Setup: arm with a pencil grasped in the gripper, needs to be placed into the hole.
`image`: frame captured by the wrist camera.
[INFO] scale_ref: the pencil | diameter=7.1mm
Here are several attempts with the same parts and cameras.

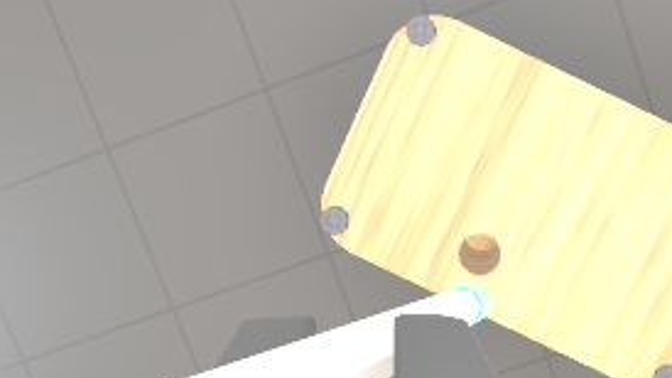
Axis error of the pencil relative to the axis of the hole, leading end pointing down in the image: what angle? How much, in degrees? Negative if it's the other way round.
8
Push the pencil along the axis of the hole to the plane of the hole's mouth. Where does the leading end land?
(476, 261)
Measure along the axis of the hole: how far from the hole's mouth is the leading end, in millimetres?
Can't tell exactly from nearly end-on: roughly 36 to 61 mm. A look from the side would help.

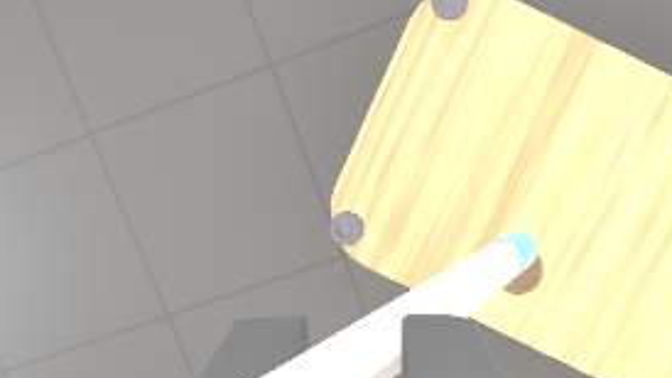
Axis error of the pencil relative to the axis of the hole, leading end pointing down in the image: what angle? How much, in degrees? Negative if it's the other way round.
4
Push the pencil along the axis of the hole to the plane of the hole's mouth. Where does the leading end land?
(519, 239)
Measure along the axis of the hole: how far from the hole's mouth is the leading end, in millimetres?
Can't tell exactly from nearly end-on: roughly 0 to 21 mm. A look from the side would help.

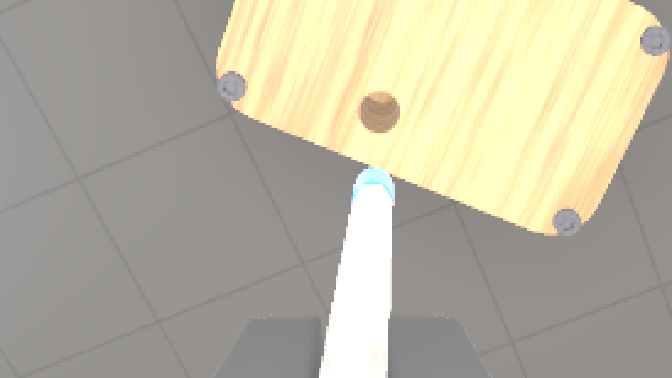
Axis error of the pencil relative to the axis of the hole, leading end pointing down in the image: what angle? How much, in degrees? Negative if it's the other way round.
4
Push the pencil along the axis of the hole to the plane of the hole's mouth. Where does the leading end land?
(380, 121)
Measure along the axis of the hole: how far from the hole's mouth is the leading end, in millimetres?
Can't tell exactly from nearly end-on: roughly 45 to 70 mm. A look from the side would help.

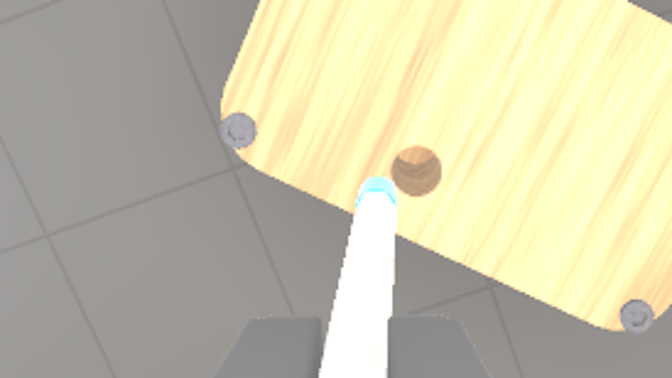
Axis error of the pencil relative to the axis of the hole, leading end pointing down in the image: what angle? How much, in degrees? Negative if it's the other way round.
0
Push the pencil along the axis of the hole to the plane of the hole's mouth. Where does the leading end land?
(379, 185)
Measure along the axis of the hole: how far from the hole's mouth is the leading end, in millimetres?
Can't tell exactly from nearly end-on: roughly 0 to 20 mm. A look from the side would help.

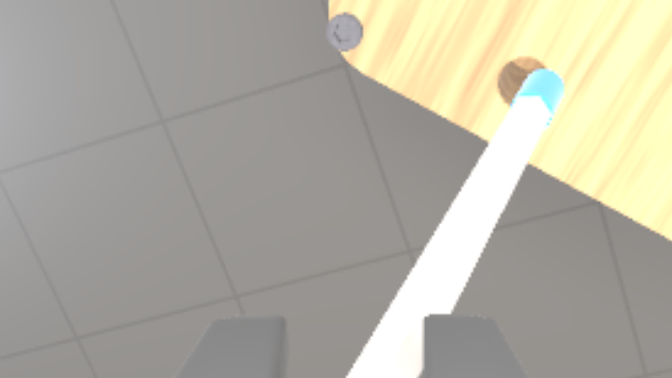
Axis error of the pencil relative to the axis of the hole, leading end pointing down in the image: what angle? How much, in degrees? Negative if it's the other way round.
-7
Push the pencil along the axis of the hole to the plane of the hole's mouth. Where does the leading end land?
(546, 73)
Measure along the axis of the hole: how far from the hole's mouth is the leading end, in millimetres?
Can't tell exactly from nearly end-on: roughly 1 to 22 mm. A look from the side would help.

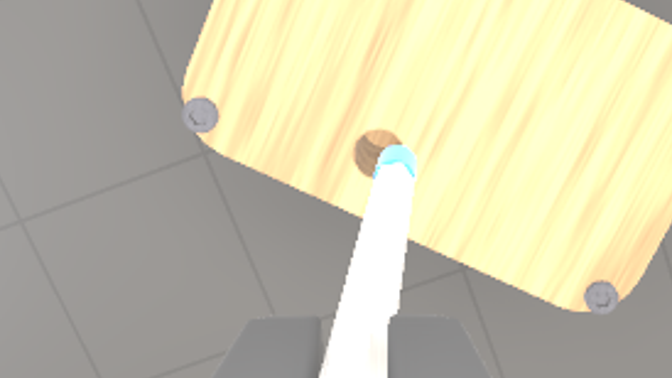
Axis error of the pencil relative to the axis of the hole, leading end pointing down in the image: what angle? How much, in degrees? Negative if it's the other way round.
-3
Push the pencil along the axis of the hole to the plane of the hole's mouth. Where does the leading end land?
(398, 152)
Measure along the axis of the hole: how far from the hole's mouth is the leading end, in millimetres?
Can't tell exactly from nearly end-on: roughly 0 to 22 mm. A look from the side would help.

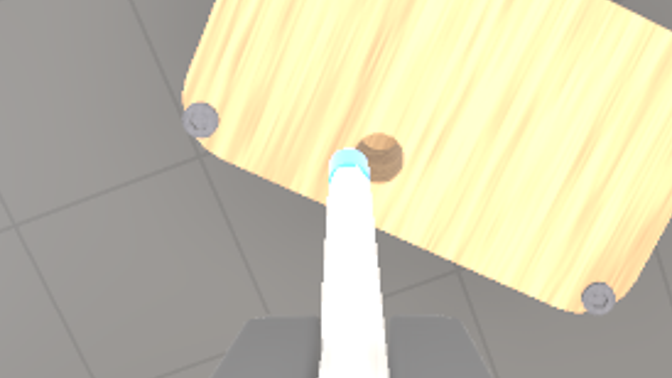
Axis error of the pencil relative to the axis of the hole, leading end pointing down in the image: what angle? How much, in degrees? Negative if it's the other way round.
-2
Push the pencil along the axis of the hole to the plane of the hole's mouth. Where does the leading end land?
(351, 154)
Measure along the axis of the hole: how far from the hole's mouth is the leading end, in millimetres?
Can't tell exactly from nearly end-on: roughly 2 to 23 mm. A look from the side would help.

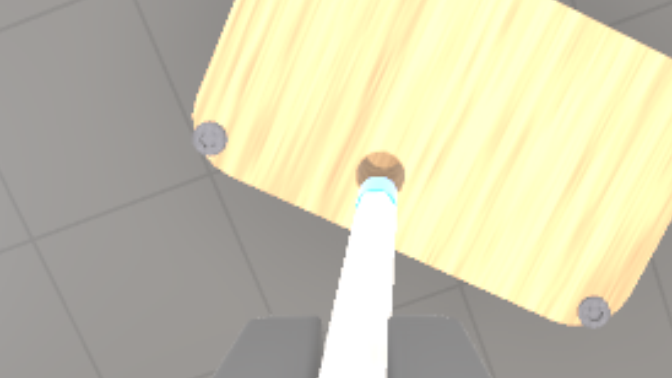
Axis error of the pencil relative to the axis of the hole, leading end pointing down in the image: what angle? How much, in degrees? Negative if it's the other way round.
0
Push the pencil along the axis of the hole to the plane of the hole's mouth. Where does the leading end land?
(380, 176)
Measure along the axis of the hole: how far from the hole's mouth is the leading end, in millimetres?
Can't tell exactly from nearly end-on: roughly 8 to 30 mm. A look from the side would help.
